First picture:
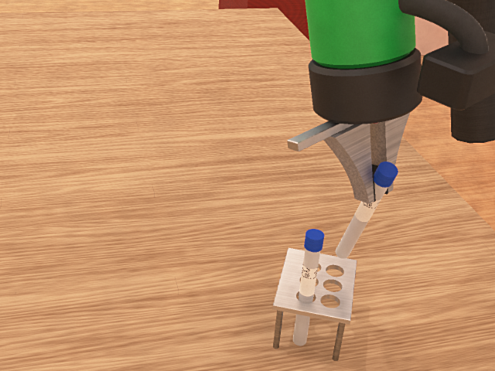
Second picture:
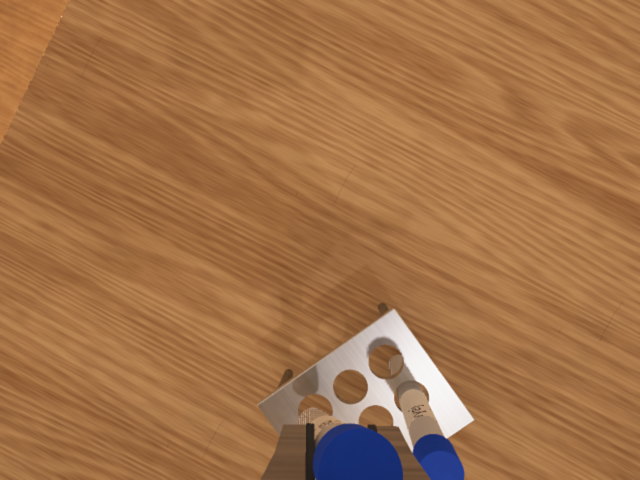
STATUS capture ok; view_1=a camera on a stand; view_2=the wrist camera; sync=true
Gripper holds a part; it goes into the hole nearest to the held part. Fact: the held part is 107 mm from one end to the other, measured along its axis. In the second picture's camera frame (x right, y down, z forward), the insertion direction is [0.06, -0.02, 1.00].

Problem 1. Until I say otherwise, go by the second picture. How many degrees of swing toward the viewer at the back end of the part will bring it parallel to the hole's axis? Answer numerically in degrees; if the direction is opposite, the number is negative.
-21

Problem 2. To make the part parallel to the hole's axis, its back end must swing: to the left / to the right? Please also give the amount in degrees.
5° left

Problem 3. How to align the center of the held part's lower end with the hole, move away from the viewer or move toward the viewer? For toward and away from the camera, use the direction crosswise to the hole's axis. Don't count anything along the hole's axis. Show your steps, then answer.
The second picture: leading end at (312, 423), hole at (315, 411)
The first picture: leading end at (341, 253), hole at (334, 270)
Let g be the gap along the axis, d the offset away from the second picture's camera, and s the offset to the right in the second picture
s ≈ -0.4 mm
In the second picture it looks 4.3 mm out along the axis: 0.38 g + 0.92 d = 4.3
In the first picture it looks 14.6 mm out along the axis: 0.78 g + 0.44 d - 0.44 s = 14.6
Solving: g = 20.7 mm, d = -3.9 mm
Answer: away

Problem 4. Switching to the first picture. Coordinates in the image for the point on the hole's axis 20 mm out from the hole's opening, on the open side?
(338, 251)

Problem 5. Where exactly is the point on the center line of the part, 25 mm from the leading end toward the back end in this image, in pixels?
(351, 236)

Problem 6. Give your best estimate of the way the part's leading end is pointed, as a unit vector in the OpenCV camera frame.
[-0.17, 0.61, 0.78]

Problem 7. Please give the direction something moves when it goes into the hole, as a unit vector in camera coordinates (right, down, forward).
[-0.06, 0.85, 0.52]

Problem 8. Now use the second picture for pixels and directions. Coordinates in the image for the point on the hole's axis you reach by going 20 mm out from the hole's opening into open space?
(311, 432)

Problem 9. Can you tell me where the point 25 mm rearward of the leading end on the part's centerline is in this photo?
(317, 428)

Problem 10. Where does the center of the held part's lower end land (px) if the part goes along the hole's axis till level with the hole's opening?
(316, 402)

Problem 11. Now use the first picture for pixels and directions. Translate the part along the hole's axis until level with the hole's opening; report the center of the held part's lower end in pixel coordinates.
(338, 273)

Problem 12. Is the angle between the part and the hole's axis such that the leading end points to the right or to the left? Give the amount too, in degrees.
11° left

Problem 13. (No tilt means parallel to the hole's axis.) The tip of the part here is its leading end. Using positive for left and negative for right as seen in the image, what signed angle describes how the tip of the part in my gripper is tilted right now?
11°
